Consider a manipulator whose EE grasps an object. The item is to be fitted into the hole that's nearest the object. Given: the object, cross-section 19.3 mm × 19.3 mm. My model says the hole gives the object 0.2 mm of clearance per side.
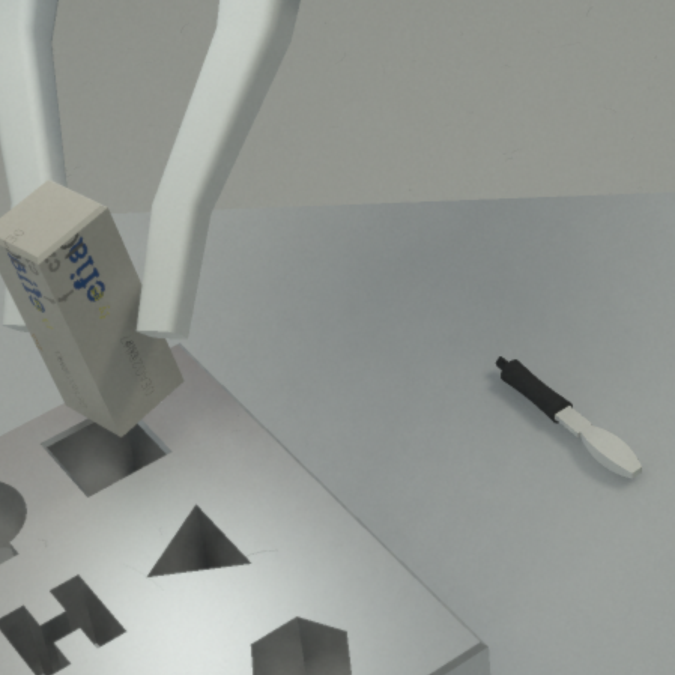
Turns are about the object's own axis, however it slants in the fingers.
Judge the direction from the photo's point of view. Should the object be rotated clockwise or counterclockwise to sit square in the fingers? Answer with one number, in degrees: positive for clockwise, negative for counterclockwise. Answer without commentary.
-25
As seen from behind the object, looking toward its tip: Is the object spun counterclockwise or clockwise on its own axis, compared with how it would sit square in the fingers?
clockwise
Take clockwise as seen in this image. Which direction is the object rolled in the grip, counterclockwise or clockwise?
clockwise
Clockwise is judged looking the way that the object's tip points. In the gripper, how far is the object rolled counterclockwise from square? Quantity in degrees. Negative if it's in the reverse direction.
-25
